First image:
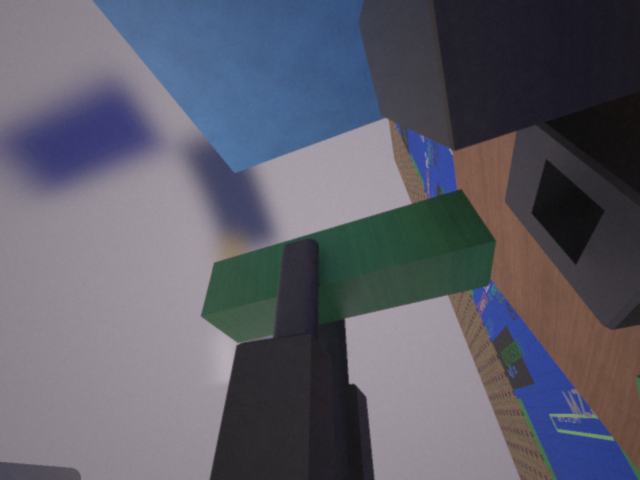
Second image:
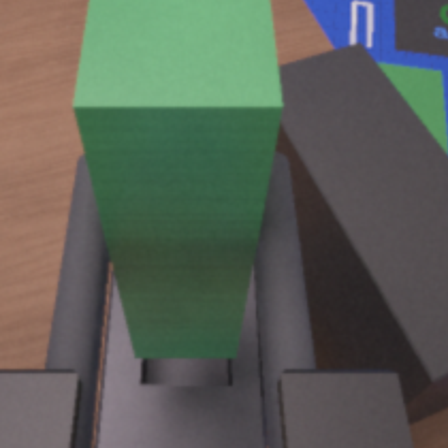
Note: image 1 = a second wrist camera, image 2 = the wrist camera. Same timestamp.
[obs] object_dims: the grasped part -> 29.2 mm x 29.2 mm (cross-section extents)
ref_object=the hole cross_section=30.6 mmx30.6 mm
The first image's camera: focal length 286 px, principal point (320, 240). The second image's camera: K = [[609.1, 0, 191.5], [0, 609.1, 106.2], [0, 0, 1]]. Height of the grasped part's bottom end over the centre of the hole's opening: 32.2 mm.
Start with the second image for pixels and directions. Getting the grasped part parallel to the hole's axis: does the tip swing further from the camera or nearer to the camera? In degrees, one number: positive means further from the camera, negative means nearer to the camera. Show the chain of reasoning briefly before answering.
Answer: Tip at (185, 308)
50 mm back along its center line: (183, 232)
If it were straight, that would be at (183, 232)
The difference has a component of 0.0 px further from the camera
At about 3.8 px/mm, that's 0.0 / 3.8 = 0.0 mm
Its back end leans asin(0.0 / 50) = 0° that way
Answer: 0

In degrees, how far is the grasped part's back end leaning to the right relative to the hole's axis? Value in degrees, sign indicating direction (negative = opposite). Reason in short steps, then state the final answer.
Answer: Tip at (185, 308)
50 mm back along its center line: (183, 232)
If it were straight, that would be at (183, 232)
The difference has a component of 0.0 px to the left
At about 4.17 px/mm, that's 0.0 / 4.17 = 0.0 mm
Its back end leans asin(0.0 / 50) = 0° that way
Answer: 0

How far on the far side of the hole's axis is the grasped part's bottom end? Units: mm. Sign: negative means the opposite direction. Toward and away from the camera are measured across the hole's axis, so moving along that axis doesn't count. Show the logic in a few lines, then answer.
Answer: The second image: tip at (185, 308), hole at (186, 338)
The first image: tip at (475, 237), hole at (561, 212)
Let g be the gap along the axis, d the offset away from the second image's camera, and s the offset to the right in the second image
s ≈ -0.1 mm
In the second image it looks 8.6 mm out along the axis: 0.3 g + 0.95 d = 8.6
In the first image it looks 28.0 mm out along the axis: 0.88 g + 0.3 d - 0.37 s = 28.0
Solving: g = 32.2 mm, d = -1.1 mm
Answer: -1.1

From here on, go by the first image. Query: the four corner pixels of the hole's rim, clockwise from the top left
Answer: (546, 158), (604, 210), (575, 265), (531, 213)

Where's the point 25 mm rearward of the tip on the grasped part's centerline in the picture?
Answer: (413, 253)

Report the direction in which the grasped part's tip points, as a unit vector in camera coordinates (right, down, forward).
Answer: [0.94, -0.27, -0.20]

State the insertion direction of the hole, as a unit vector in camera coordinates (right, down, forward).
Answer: [0.94, -0.27, -0.20]

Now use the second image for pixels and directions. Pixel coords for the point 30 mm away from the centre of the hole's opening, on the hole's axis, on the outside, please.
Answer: (186, 307)

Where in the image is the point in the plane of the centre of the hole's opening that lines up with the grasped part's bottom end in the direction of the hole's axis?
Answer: (186, 342)

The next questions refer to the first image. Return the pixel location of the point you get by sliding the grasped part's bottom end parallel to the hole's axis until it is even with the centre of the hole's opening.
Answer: (563, 214)

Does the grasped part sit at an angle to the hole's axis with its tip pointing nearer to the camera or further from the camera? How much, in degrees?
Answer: 0°
